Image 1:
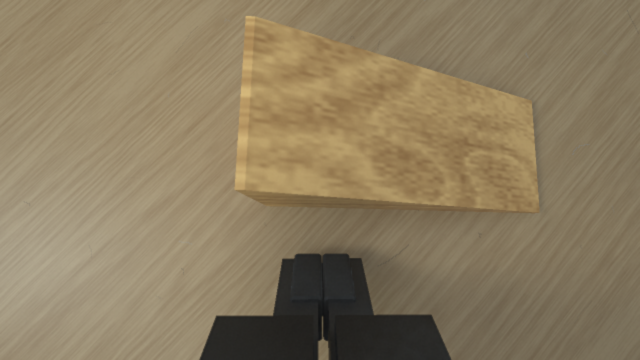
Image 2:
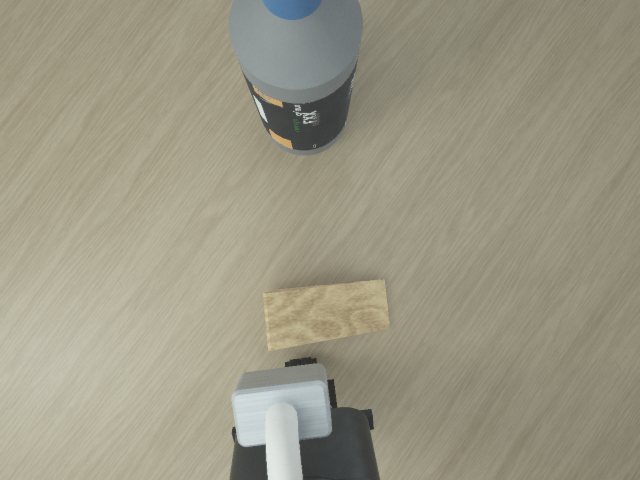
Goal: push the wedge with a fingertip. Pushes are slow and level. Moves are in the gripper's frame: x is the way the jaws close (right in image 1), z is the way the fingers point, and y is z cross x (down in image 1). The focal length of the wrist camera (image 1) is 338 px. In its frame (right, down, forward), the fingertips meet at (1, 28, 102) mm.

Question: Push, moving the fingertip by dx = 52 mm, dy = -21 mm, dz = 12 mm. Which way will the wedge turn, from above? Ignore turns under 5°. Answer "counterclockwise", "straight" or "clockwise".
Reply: counterclockwise

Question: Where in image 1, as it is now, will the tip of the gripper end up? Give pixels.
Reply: (486, 194)

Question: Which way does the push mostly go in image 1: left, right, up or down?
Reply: right
